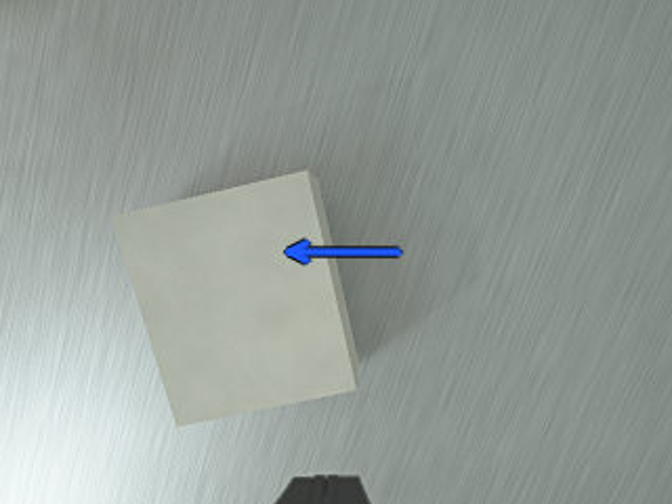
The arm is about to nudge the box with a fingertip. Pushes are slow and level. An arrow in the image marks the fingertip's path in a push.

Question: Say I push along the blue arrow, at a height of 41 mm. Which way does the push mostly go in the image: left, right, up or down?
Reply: left

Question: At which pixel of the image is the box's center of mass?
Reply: (249, 299)

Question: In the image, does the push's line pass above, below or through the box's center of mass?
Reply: Above it

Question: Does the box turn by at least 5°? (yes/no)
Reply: yes
